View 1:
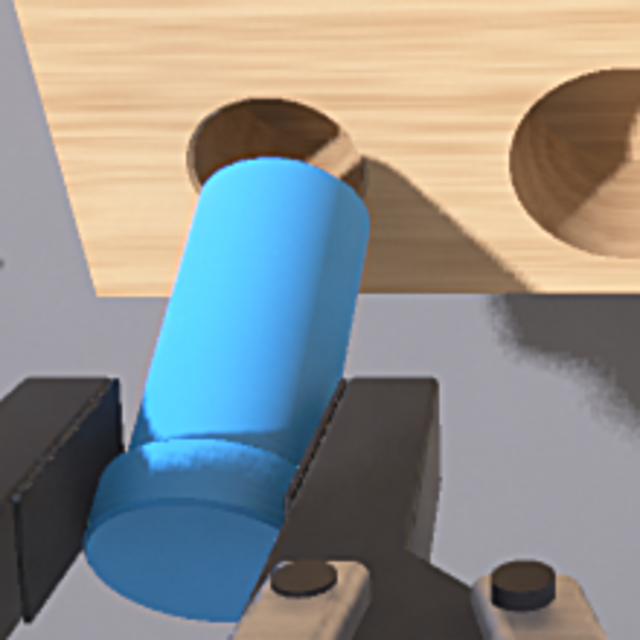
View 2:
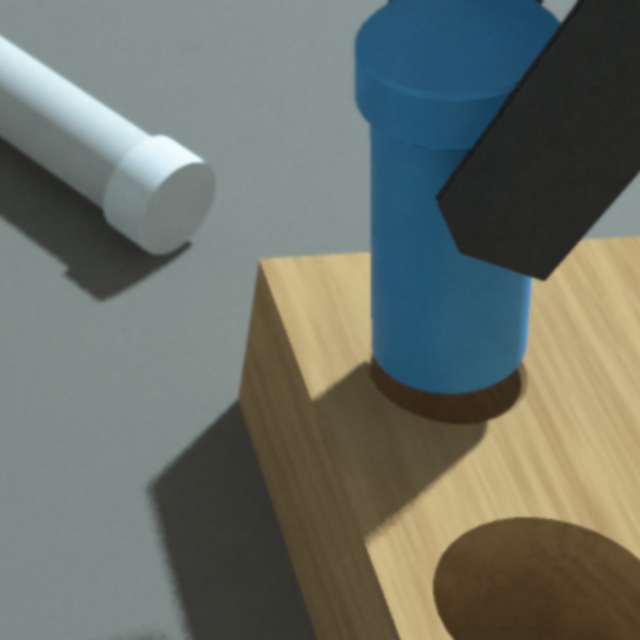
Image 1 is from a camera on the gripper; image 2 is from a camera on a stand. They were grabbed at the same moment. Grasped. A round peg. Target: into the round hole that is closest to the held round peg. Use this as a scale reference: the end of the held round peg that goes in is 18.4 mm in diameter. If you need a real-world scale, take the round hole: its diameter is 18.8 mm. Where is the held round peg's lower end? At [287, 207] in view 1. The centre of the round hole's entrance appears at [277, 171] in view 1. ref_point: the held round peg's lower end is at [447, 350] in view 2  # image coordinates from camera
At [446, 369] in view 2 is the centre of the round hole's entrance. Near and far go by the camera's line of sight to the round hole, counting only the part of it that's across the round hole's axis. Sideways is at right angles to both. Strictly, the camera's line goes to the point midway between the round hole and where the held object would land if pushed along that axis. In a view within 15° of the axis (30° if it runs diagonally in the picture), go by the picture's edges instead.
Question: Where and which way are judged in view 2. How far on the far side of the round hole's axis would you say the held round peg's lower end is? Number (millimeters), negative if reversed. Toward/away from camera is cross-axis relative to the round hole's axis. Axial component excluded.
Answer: -2.2
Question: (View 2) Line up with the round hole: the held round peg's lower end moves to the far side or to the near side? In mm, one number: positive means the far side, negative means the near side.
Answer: 2.2
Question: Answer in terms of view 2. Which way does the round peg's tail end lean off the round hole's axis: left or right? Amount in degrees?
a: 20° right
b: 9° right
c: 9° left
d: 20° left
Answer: c
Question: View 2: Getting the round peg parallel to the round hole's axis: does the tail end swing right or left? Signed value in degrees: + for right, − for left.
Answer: 9
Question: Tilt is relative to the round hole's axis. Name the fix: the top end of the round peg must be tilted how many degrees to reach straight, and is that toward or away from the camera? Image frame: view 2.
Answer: 4 degrees away from the camera
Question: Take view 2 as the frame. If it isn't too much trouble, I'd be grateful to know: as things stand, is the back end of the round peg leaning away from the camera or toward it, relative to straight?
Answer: Toward
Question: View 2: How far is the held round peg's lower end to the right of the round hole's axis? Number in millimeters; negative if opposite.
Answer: -0.4
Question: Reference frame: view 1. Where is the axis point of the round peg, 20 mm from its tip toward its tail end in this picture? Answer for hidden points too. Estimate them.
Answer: [252, 356]
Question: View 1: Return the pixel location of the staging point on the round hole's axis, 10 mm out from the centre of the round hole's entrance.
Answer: [259, 228]
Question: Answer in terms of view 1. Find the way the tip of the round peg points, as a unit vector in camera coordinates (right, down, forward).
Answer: [0.02, -0.71, 0.70]
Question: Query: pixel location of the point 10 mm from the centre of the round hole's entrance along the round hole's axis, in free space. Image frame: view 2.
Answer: [462, 306]
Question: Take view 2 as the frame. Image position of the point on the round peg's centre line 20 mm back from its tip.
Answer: [452, 217]
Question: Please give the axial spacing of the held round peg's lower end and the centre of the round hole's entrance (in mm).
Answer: 4.7
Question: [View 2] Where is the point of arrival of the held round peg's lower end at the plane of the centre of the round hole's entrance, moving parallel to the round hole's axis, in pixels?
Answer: [440, 379]
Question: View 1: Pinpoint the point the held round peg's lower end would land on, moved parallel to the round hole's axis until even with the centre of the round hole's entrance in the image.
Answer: [294, 180]
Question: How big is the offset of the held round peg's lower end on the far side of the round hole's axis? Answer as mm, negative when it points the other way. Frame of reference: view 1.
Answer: 0.6
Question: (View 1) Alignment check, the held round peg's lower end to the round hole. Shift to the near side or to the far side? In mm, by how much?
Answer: 0.6 mm to the near side
